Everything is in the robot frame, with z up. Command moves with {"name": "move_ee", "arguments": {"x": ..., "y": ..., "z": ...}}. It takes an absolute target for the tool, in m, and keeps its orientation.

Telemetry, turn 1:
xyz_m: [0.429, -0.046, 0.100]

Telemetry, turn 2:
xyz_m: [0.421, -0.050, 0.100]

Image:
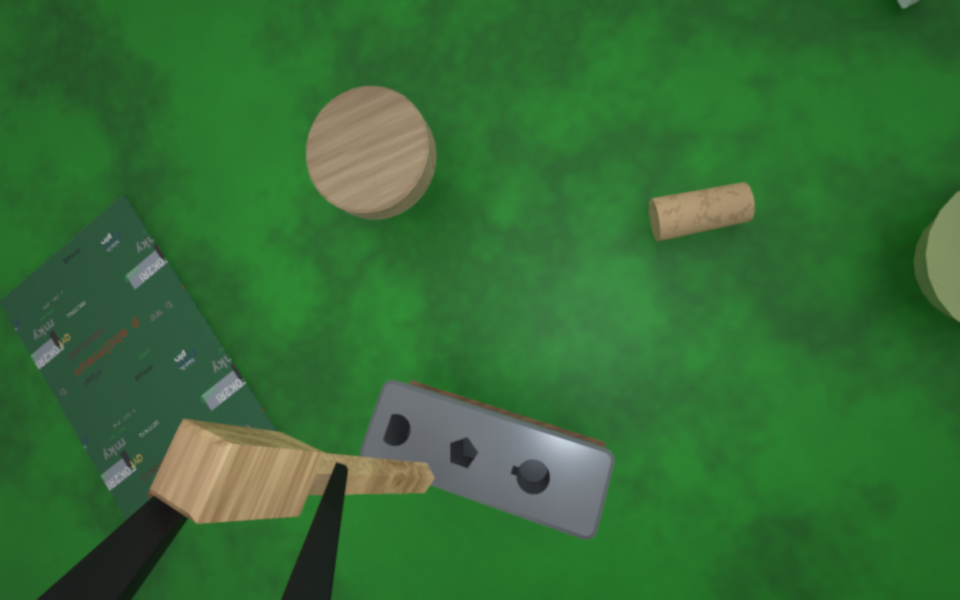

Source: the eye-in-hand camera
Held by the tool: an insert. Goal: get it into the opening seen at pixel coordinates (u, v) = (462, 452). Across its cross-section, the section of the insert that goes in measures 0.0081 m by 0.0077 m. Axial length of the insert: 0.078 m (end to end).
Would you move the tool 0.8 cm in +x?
{"name": "move_ee", "arguments": {"x": 0.429, "y": -0.050, "z": 0.100}}

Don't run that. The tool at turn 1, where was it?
[0.429, -0.046, 0.100]
